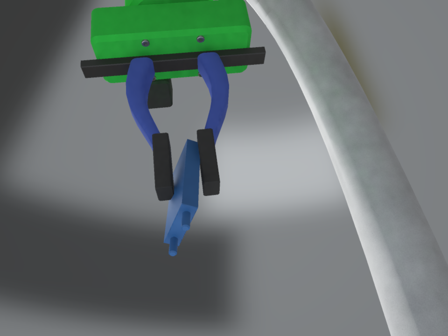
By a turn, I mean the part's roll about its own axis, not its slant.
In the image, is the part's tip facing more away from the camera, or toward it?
Toward

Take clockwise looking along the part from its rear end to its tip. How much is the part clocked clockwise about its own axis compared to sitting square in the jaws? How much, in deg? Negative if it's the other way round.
-23
